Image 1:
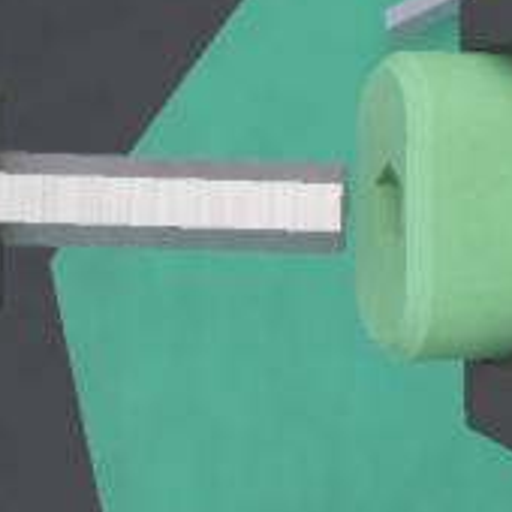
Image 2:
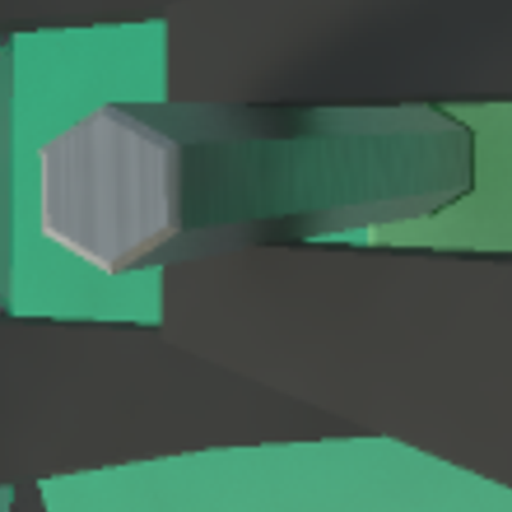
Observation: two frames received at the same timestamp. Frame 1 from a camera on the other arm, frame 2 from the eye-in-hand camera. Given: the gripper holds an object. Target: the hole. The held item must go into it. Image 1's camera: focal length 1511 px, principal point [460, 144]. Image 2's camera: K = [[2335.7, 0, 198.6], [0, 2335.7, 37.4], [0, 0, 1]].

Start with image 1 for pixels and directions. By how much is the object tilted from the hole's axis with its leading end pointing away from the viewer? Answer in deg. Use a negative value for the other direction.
-18

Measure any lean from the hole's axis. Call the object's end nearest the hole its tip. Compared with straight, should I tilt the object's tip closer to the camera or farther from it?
Farther from the camera.

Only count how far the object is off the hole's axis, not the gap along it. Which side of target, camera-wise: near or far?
Far.

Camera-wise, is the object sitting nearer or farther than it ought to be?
farther
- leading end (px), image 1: [346, 208]
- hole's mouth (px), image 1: [388, 209]
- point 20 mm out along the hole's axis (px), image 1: [198, 211]
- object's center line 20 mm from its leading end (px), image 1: [153, 202]
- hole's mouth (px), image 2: [432, 159]
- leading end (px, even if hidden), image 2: [423, 159]
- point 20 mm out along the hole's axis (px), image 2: [298, 156]
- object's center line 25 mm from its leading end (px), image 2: [342, 167]
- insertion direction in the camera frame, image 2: [0.61, 0.05, 0.79]
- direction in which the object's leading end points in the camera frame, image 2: [0.33, 0.03, 0.94]
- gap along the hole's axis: 4.0 mm
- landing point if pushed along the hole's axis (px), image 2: [448, 160]
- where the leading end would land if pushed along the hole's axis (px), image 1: [383, 208]

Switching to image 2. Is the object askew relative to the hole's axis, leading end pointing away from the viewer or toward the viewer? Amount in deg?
18 deg away

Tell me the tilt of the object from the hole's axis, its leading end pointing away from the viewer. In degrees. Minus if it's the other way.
18
